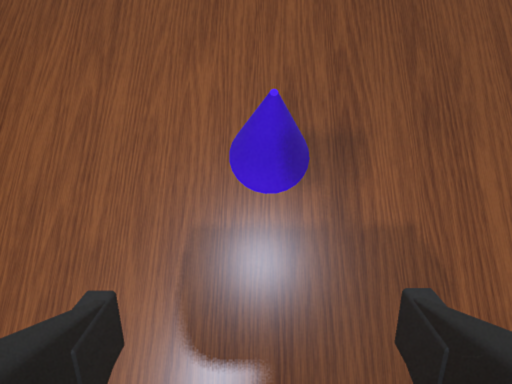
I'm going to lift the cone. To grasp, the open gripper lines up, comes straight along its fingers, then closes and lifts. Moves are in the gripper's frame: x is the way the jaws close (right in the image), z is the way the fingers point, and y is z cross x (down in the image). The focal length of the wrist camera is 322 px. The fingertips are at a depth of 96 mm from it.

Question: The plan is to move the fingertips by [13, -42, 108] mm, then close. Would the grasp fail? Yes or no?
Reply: No

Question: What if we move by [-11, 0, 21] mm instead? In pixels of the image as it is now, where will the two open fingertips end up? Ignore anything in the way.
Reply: [113, 279] and [342, 277]

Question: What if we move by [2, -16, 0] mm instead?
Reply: [122, 272] and [413, 270]
